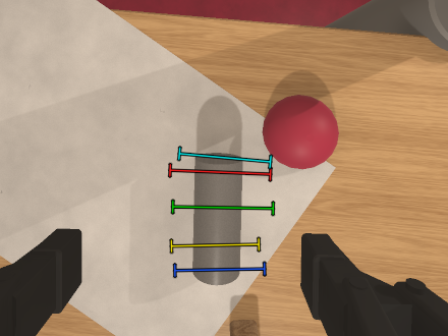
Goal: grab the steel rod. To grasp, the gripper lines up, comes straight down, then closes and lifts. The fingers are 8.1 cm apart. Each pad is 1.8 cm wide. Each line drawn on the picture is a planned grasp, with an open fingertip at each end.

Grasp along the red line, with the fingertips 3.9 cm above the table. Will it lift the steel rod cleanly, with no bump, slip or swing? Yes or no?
No
